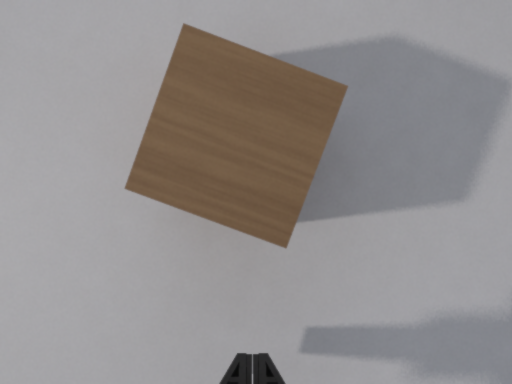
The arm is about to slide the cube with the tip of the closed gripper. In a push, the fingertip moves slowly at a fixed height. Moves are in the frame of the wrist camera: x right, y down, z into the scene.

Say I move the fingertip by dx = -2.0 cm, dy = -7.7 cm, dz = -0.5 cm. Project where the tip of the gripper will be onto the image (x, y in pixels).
[193, 142]

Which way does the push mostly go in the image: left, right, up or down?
up

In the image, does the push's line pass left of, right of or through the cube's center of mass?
Left of it

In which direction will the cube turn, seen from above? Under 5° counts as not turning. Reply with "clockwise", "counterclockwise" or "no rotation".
clockwise

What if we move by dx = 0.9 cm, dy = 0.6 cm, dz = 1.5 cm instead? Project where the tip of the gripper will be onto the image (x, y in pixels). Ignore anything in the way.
[275, 365]

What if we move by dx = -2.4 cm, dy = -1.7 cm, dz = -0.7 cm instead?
[180, 324]
